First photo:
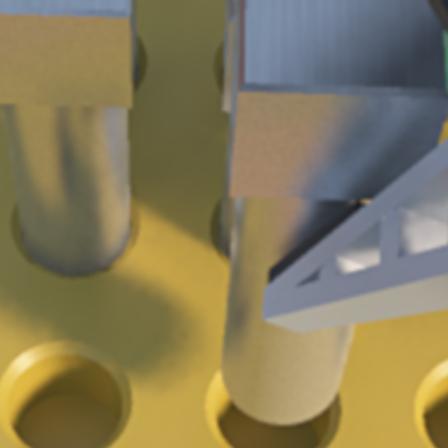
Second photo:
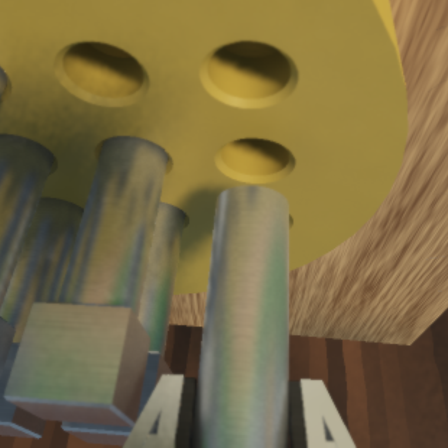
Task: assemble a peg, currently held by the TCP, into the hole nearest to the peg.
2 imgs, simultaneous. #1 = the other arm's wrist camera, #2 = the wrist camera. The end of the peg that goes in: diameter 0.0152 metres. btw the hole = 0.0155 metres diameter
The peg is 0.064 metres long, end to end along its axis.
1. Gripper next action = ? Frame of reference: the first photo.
It's lined up and straight, so slide it straight in.
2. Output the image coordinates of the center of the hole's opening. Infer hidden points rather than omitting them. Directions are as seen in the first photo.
[273, 407]
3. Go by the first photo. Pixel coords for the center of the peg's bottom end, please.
[281, 369]
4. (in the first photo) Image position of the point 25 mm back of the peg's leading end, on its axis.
[300, 260]
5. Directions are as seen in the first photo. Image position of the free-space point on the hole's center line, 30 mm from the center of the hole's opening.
[295, 287]
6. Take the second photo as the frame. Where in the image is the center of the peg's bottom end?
[252, 204]
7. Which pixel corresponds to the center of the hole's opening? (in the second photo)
[254, 162]
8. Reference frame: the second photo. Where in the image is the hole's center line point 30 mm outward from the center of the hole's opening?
[247, 296]
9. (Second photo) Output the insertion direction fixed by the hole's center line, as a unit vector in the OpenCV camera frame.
[0.08, -0.76, 0.65]
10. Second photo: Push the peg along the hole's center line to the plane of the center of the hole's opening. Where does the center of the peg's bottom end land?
[254, 162]
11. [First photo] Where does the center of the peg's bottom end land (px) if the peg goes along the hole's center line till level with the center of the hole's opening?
[274, 408]
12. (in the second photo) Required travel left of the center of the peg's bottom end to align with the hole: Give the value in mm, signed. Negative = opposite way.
0.0
